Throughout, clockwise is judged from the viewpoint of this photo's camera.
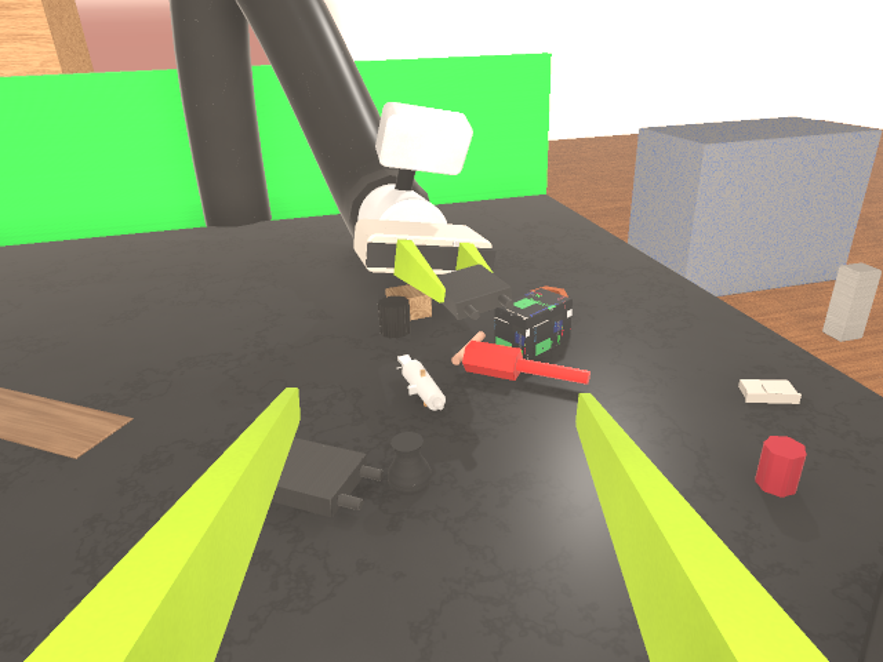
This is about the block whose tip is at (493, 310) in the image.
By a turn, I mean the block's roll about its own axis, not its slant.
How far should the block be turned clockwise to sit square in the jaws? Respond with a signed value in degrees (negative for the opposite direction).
18

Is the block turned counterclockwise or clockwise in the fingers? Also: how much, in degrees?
counterclockwise, 18°
